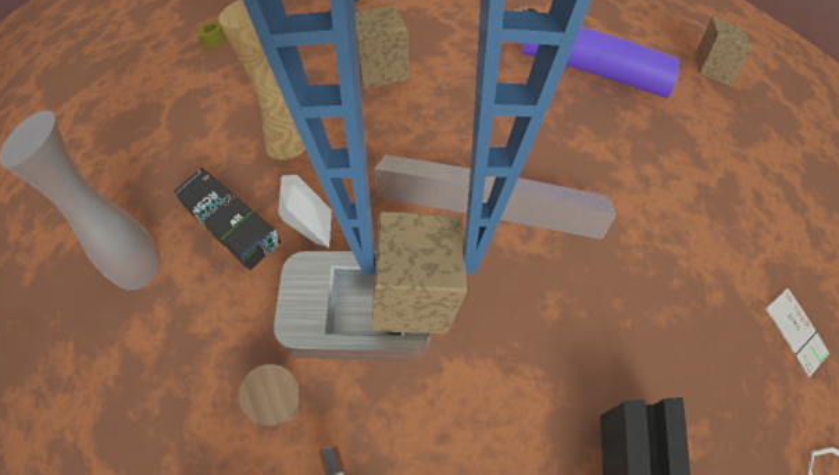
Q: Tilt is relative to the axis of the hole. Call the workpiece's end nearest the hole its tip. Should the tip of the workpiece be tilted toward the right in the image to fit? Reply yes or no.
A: yes

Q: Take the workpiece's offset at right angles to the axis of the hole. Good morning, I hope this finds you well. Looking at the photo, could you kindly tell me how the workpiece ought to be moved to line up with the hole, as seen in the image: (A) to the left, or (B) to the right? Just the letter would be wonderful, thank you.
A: A

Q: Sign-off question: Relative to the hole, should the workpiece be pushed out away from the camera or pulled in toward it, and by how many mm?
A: Out away from the camera, 3.7 mm
